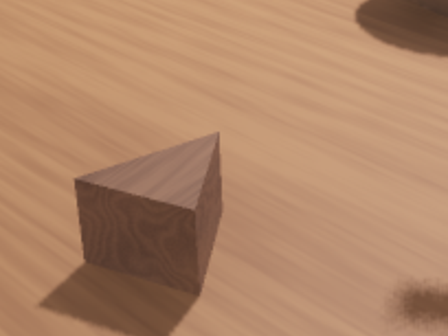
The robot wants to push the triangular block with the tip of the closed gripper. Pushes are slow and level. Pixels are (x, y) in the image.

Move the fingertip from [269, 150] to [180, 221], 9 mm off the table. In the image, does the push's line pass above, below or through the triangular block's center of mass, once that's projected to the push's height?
Through it

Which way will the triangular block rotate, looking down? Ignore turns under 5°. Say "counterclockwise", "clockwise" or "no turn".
no turn
